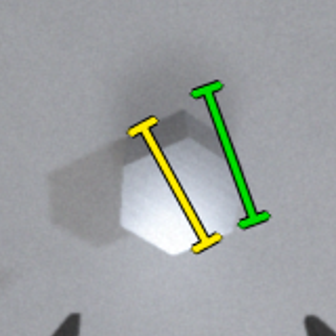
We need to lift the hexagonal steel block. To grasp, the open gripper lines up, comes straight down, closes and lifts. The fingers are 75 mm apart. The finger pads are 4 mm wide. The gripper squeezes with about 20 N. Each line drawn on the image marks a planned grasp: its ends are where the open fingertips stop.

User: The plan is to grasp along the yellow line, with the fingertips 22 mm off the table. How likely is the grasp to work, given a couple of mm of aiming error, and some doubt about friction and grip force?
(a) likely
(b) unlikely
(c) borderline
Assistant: a
